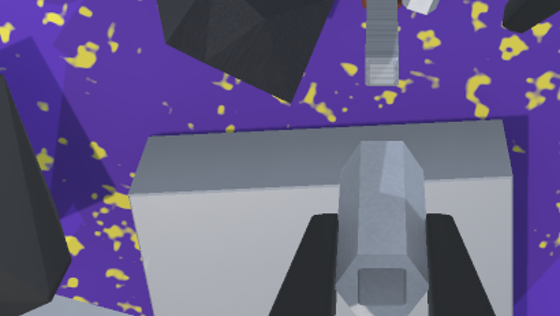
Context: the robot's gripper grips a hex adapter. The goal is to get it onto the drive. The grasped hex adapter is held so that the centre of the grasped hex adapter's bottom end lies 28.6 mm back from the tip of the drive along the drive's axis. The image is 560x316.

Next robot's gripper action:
It's lined up and straight, so guide it straight on.
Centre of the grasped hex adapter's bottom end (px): (382, 169)
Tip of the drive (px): (382, 74)
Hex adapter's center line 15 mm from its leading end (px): (382, 232)
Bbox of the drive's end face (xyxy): [368, 62, 396, 86]
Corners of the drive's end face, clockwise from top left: (368, 62), (396, 62), (395, 86), (368, 86)
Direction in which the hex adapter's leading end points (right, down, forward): [0.00, -0.43, 0.90]
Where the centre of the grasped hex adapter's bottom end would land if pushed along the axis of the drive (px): (382, 74)
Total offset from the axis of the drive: 0.0 mm
